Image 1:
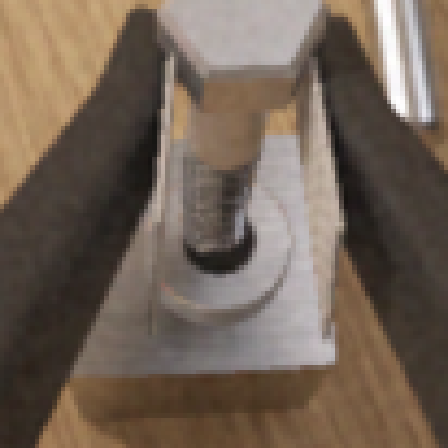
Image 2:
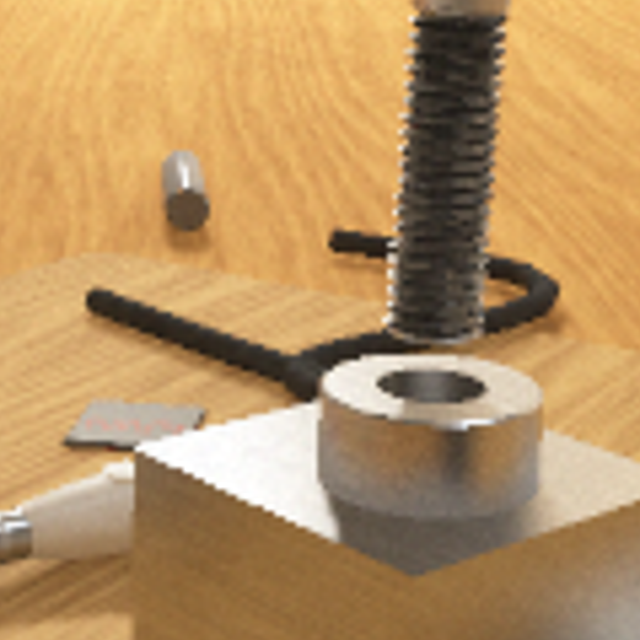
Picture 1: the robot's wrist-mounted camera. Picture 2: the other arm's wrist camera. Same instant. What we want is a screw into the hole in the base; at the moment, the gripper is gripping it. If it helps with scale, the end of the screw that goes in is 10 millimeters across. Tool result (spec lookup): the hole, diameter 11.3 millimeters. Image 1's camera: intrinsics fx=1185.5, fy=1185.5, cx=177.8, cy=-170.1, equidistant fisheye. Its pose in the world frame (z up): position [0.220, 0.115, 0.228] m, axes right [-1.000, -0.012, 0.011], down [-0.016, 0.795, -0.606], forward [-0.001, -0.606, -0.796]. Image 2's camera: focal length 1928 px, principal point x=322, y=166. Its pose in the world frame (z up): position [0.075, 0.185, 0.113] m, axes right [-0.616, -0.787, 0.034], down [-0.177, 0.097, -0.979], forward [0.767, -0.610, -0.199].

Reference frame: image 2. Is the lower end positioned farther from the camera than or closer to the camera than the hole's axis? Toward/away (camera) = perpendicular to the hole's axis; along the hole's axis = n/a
Farther
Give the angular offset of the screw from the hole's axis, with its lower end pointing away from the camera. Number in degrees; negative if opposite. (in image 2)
0
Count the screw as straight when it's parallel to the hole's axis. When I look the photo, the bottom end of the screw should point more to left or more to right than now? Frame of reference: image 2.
right
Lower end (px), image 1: x=211, y=223
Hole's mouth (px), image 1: x=219, y=240
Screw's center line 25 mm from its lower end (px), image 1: x=221, y=158
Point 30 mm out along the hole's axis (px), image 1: x=229, y=171
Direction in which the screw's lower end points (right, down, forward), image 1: [-0.03, 0.63, 0.78]
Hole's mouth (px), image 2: x=431, y=385
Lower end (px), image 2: x=433, y=332
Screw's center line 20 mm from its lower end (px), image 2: x=449, y=138
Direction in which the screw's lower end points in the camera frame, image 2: [-0.07, 0.98, 0.20]
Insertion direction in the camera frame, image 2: [-0.03, 0.98, 0.20]
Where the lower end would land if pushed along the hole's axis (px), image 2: x=431, y=380
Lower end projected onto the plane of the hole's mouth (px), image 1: x=210, y=233
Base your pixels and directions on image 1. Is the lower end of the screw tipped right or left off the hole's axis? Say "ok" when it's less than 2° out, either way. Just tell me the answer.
ok
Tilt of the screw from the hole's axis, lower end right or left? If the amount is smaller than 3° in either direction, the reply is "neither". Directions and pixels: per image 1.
neither
